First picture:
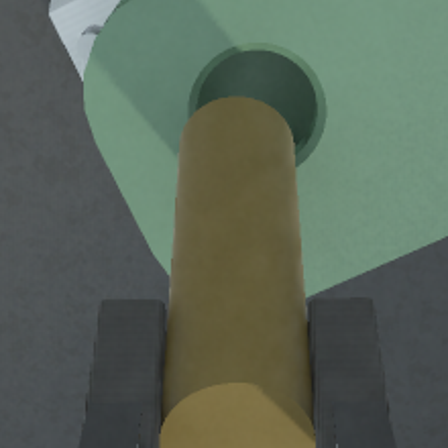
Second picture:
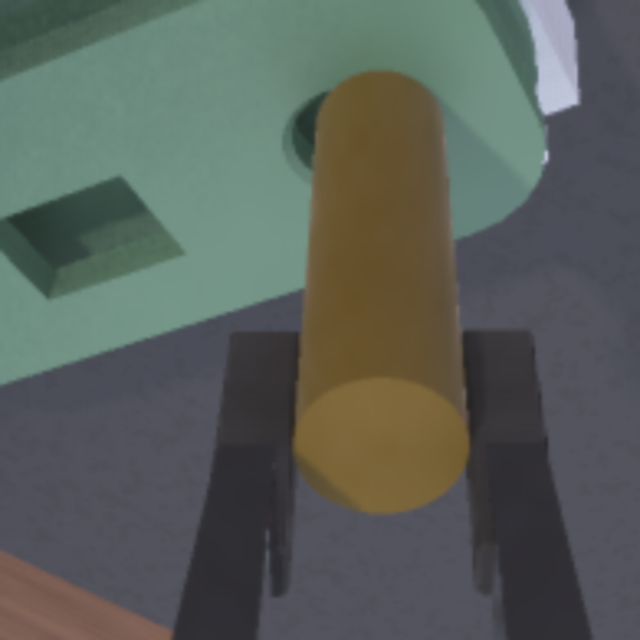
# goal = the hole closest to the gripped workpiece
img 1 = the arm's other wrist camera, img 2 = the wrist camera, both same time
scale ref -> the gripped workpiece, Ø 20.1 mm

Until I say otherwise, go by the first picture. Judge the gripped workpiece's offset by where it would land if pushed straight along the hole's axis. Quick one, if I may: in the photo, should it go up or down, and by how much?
Up, 5.8 mm
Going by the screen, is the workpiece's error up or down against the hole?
The error is down on the screen.
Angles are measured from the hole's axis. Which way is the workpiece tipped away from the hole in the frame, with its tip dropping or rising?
rising
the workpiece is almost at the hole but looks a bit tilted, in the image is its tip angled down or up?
its tip is angled up.
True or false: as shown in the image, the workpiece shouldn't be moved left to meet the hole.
True
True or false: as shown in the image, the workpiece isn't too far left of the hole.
False
